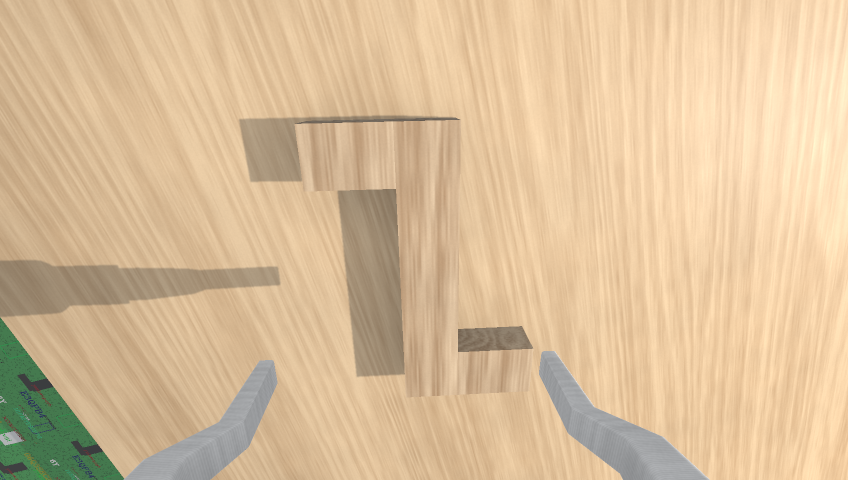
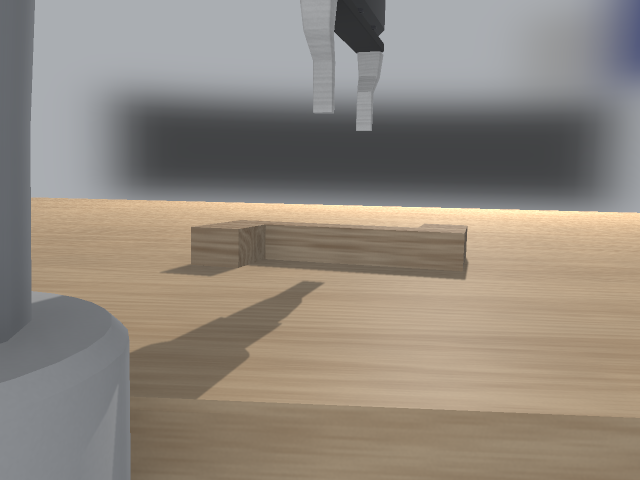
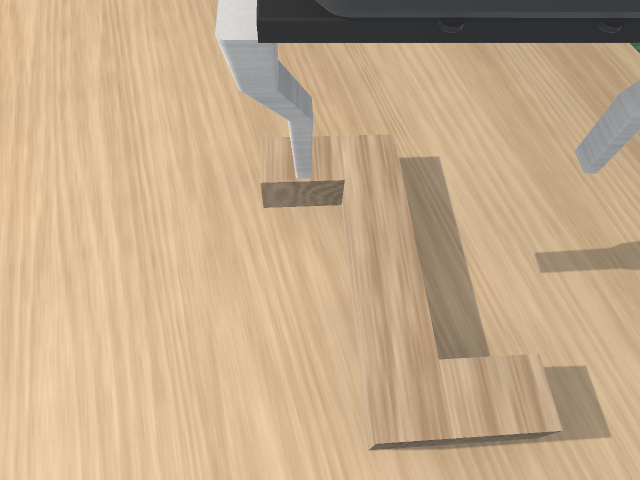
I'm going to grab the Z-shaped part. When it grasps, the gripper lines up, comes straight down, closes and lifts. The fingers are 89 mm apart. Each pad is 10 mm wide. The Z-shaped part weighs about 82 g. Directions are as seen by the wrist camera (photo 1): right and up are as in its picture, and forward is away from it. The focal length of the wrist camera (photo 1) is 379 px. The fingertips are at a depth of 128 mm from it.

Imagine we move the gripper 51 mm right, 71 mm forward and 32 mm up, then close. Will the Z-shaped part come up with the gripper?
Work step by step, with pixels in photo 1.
Open fingertips: (427, 262) and (595, 259)
Their height above the table: 6 mm
Way in: a finger hits the Z-shaped part at (428, 284).
Answer: No
